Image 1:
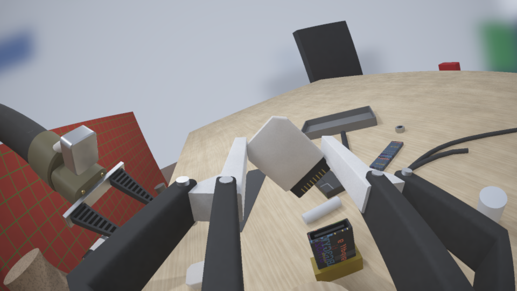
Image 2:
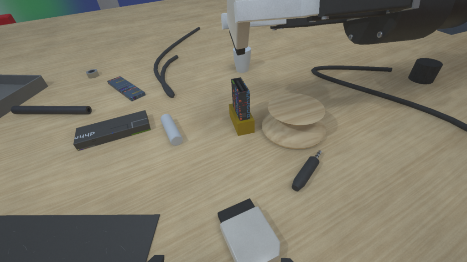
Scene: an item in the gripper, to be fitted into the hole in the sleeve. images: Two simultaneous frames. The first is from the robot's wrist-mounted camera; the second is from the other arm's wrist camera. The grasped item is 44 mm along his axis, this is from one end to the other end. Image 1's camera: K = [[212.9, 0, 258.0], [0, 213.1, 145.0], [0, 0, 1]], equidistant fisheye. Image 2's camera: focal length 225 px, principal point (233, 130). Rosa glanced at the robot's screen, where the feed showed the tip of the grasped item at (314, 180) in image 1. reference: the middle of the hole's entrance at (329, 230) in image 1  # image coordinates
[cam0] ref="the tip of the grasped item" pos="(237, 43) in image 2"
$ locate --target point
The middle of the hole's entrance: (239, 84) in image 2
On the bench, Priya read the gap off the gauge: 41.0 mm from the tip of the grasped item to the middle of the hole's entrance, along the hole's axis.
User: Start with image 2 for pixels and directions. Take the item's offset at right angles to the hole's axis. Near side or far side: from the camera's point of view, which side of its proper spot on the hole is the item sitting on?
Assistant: Near side
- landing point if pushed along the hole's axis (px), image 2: (238, 85)
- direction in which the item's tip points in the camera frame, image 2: [-0.01, 0.38, 0.93]
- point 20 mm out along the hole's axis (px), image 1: (323, 208)
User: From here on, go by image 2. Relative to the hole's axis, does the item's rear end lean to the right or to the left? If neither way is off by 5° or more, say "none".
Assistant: none
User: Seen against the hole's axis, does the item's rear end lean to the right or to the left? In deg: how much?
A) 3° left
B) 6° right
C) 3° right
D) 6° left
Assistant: C
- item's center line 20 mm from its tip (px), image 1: (290, 159)
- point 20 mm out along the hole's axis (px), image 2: (239, 65)
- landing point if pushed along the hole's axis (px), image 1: (327, 229)
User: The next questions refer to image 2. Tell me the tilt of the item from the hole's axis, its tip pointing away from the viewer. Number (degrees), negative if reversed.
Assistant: 28
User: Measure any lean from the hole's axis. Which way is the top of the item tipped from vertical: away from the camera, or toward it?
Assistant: toward
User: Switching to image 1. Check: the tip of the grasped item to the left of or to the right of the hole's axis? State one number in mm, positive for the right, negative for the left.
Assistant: -1.0
